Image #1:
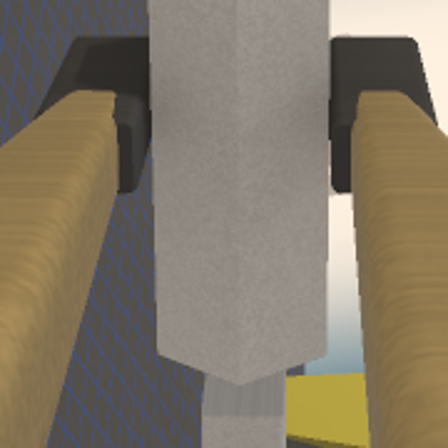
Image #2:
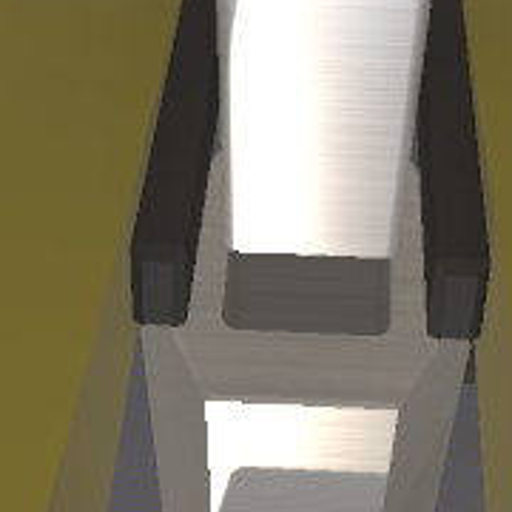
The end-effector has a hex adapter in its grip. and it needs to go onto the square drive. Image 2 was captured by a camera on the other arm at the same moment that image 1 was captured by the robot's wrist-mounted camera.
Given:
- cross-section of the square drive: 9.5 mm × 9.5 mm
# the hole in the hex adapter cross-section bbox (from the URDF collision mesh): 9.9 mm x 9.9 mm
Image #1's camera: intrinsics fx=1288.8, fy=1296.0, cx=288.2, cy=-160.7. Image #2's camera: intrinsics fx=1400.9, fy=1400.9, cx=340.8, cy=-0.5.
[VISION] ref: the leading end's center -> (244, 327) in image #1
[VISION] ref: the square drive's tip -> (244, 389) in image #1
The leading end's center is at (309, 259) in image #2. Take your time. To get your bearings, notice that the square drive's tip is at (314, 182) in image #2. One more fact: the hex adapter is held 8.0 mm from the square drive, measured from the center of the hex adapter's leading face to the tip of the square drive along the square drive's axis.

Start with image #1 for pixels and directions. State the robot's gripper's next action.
It's lined up and straight, so guide it straight on.
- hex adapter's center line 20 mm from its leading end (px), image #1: (243, 166)
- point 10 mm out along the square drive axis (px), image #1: (244, 312)
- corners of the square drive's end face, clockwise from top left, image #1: (206, 363), (286, 364), (285, 416), (200, 416)
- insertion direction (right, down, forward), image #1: [0.00, 0.97, 0.23]
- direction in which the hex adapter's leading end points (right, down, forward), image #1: [0.00, 0.97, 0.23]
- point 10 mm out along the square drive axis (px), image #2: (309, 277)
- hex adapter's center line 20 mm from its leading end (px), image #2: (302, 412)
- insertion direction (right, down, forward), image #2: [0.04, -0.68, -0.73]
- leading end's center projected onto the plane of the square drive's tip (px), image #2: (313, 182)
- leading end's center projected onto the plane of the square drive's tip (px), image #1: (244, 389)
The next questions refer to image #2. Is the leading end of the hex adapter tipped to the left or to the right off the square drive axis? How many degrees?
0.0 degrees
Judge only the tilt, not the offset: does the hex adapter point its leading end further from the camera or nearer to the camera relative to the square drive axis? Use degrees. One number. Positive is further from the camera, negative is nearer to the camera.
0.0
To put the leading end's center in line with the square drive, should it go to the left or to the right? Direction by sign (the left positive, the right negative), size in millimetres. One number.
0
